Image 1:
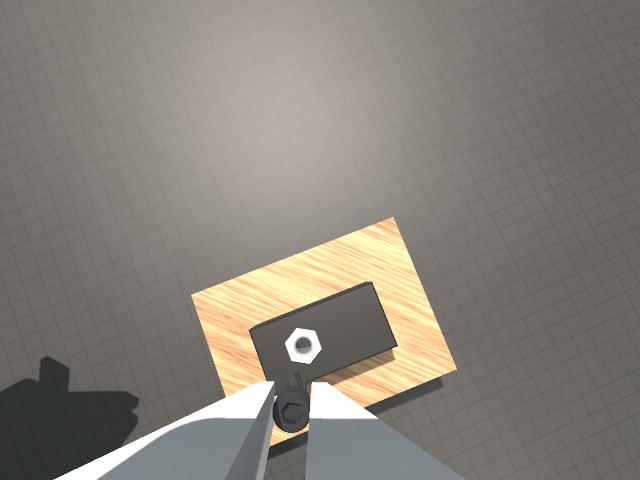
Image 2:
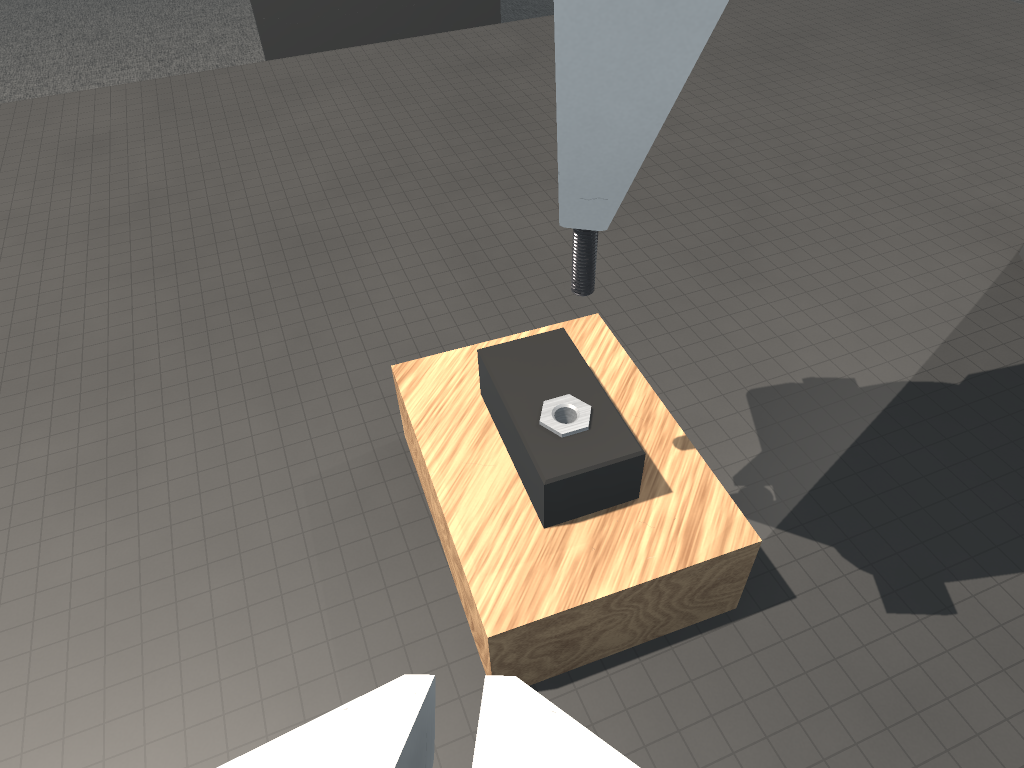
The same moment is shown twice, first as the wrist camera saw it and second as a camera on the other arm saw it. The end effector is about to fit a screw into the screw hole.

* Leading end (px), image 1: (298, 381)
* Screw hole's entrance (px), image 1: (303, 345)
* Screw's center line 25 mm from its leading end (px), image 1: (292, 411)

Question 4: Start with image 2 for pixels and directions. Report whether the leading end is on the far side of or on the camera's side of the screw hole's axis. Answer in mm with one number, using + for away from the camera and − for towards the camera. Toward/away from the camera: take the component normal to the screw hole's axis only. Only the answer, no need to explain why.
0.4
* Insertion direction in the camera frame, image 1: [-0.01, 0.12, 0.99]
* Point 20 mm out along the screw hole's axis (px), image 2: (567, 362)
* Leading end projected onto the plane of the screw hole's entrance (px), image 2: (576, 413)
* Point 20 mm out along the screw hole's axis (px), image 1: (301, 355)
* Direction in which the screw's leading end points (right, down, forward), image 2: [0.02, 0.72, 0.70]
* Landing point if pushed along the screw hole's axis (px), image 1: (303, 353)
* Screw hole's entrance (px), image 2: (565, 413)
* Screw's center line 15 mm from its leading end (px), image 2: (585, 237)
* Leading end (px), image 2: (582, 289)
